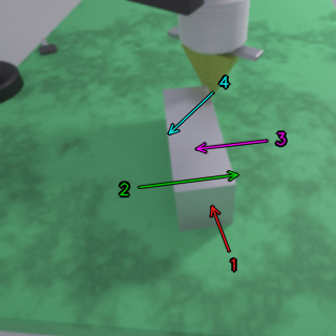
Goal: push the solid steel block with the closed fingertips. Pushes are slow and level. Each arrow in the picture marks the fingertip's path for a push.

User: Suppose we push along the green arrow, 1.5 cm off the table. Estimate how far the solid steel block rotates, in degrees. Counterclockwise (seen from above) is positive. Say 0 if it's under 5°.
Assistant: 52
